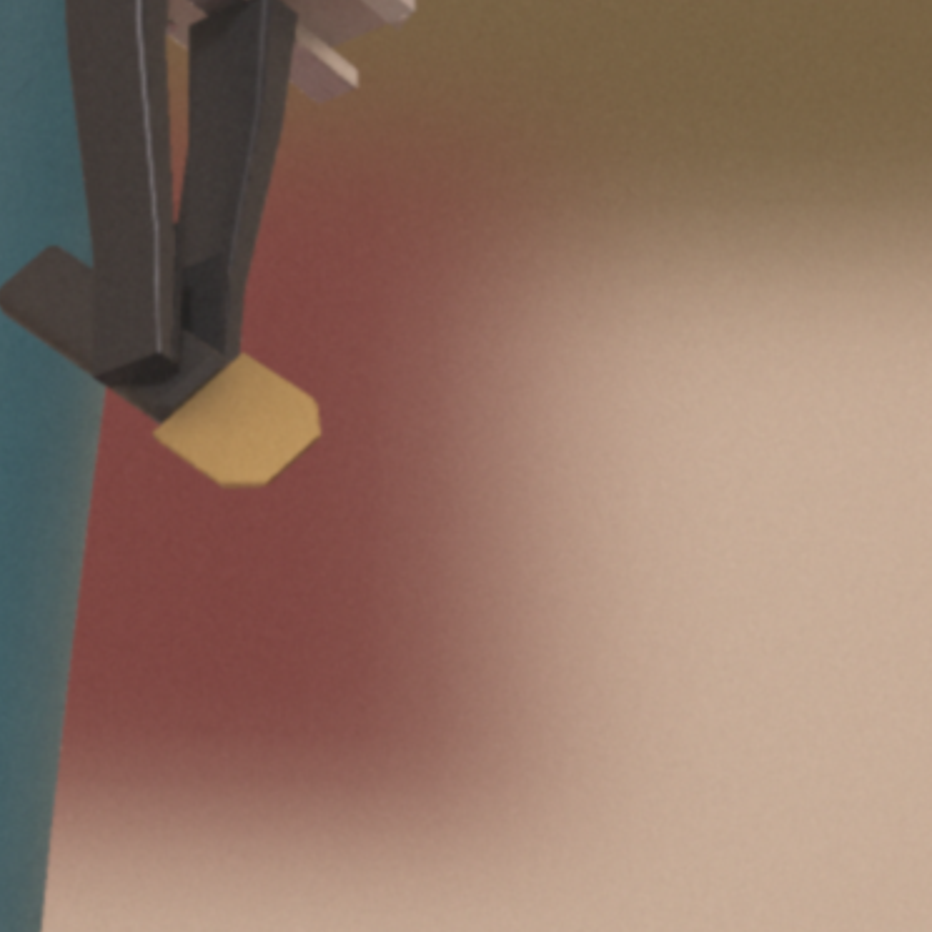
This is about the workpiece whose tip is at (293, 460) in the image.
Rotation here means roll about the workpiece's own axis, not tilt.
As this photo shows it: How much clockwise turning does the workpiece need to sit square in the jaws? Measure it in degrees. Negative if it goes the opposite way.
-19
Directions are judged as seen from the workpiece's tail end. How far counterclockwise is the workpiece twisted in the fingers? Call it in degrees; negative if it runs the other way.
19
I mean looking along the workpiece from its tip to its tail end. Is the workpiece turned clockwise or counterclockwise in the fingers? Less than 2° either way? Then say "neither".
clockwise
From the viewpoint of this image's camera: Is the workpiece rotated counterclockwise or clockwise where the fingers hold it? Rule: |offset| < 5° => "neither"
clockwise
